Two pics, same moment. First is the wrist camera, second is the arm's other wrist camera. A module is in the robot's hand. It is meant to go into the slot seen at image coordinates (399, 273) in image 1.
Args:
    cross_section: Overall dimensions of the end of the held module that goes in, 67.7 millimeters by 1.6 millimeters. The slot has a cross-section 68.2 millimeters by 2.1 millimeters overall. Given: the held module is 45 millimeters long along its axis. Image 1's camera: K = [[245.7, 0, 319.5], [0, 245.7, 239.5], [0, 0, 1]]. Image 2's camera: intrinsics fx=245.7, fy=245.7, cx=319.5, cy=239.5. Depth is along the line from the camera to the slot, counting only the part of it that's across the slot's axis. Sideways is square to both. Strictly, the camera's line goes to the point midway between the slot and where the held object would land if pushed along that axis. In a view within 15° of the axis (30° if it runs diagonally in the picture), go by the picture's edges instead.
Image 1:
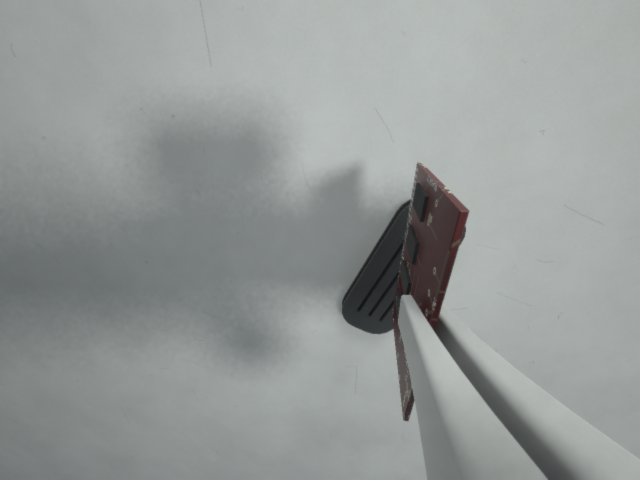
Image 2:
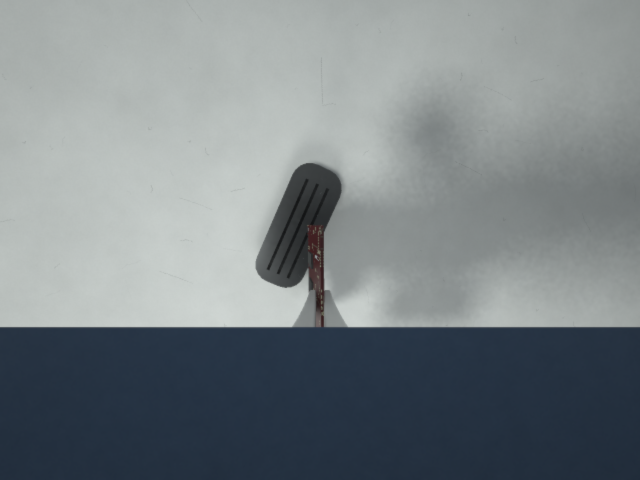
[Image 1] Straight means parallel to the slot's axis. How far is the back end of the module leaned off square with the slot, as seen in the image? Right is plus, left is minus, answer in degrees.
-6.1°

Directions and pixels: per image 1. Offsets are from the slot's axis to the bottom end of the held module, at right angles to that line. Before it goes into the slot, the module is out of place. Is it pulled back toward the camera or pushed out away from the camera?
Pulled back

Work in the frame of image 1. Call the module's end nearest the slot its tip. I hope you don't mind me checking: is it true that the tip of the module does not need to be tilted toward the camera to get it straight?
Yes

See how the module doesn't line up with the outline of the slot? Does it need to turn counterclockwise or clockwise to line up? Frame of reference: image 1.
clockwise
